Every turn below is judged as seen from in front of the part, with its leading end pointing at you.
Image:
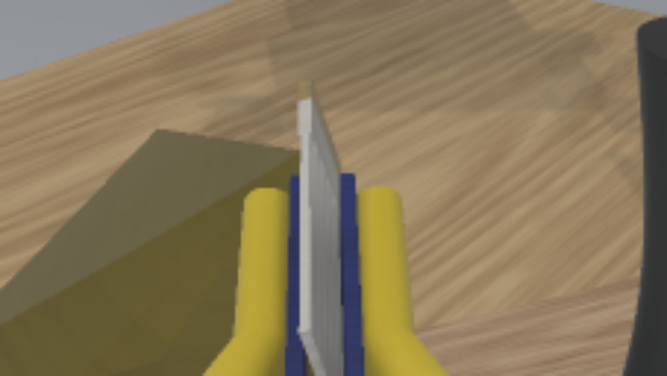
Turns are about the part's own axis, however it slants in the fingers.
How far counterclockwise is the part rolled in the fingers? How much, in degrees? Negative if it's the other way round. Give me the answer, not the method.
-16
